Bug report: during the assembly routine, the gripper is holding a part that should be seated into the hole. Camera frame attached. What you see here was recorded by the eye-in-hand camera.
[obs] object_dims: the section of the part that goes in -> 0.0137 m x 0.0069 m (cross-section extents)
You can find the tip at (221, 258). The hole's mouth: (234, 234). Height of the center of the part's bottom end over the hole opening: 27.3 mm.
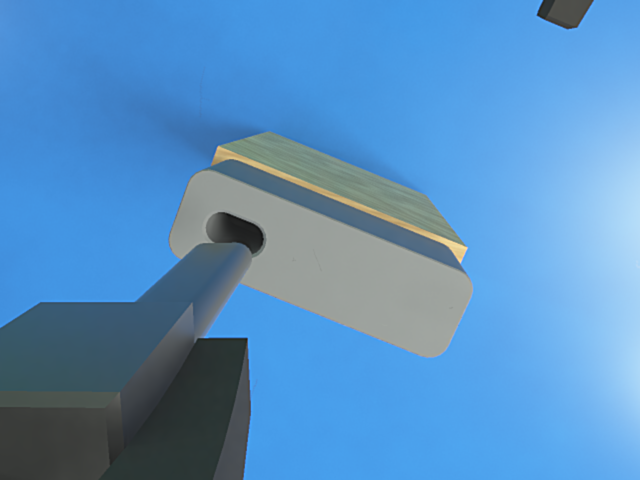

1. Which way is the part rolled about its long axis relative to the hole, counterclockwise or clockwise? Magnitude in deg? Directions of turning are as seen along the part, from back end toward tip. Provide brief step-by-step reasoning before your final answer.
Across its tip, its midline runs from (190, 258) to (251, 258)
Matched to the hole, that would run from (192, 246) to (249, 269)
So it's rolled about 23° counterclockwise
Final answer: Counterclockwise, 23°

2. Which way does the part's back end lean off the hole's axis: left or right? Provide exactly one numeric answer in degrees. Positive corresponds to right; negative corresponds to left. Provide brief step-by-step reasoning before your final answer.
Tip at (221, 258)
50 mm back along its center line: (156, 334)
If it were straight, that would be at (155, 331)
The difference has a component of 0.1 px left
At about 6.66 px/mm, that's 0.1 / 6.66 = 0.0 mm
Its back end leans asin(0.0 / 50) = 0° that way
Final answer: 0

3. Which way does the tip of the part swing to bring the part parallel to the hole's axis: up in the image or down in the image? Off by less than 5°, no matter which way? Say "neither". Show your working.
Tip at (221, 258)
50 mm back along its center line: (156, 334)
If it were straight, that would be at (155, 331)
The difference has a component of 3.2 px down in the image
At about 6.46 px/mm, that's 3.2 / 6.46 = 0.5 mm
Its back end leans asin(0.5 / 50) = 1° that way, so its tip points up in the image
Final answer: neither
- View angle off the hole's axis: 15°
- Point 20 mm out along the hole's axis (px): (219, 250)
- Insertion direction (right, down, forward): [0.05, -0.19, 0.98]
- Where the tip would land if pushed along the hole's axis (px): (241, 235)
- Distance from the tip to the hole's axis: 1.9 mm
